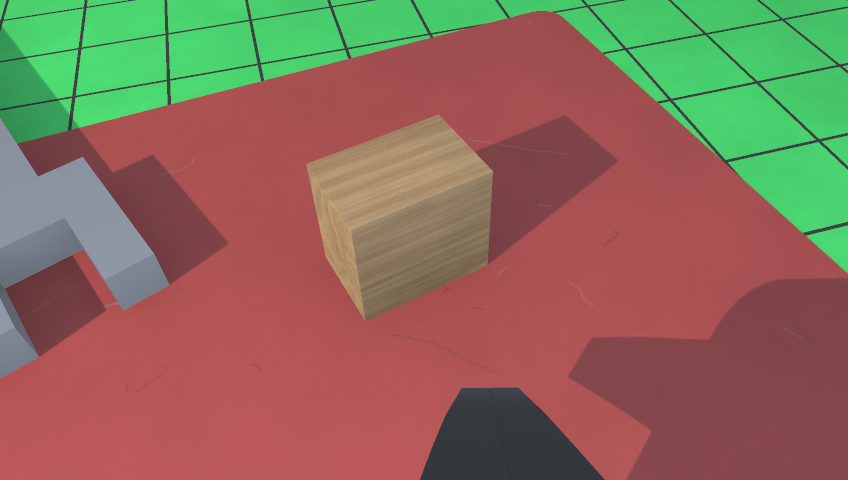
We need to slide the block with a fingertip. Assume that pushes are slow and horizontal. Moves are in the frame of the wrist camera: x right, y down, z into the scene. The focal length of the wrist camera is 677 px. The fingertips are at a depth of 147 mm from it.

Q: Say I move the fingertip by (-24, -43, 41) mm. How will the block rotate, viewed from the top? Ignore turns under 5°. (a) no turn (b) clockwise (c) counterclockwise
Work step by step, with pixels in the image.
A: The push goes from (489, 402) to (386, 210).
In the image, it goes mostly up.
The center of mass is at (402, 217). Projected to the push's height, it's at (401, 200).
The push's line passes left of the center of mass.
Pushing up, left of the center of mass, turns it clockwise.
Answer: b
